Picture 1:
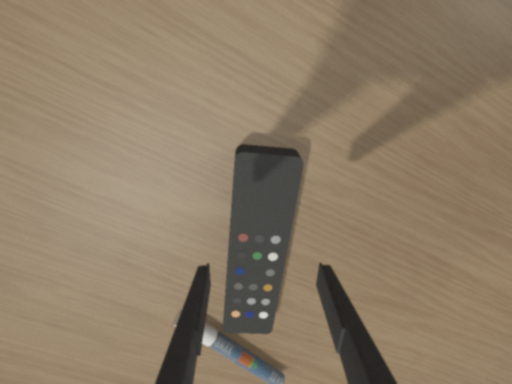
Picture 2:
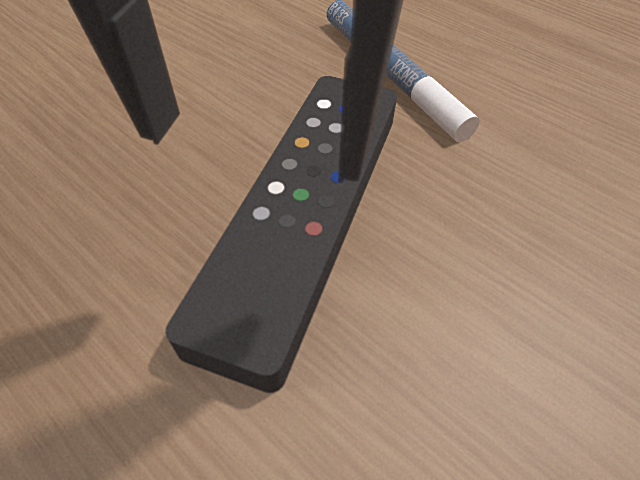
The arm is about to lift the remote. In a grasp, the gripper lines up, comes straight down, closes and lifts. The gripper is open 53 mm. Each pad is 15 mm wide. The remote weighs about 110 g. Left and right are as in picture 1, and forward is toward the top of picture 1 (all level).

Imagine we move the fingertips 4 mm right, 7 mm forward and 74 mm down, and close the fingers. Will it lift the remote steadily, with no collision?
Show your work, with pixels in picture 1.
Open fingertips: (226, 194) and (299, 194)
Their height above the table: 7 mm
Way in: clear.
The fingers overlap it by 11 mm from their tips.
Width at the pads: 45 mm
Once gripped, the pads press on it about 5° from head-on.
Weight: about 110 g
Center of mass: (256, 252), 51 mm horizontally from the middle of where it's gripped
The pads can hold that.
Answer: Yes.

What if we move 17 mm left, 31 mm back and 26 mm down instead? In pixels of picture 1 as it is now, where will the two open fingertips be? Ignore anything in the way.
(190, 283) and (275, 283)
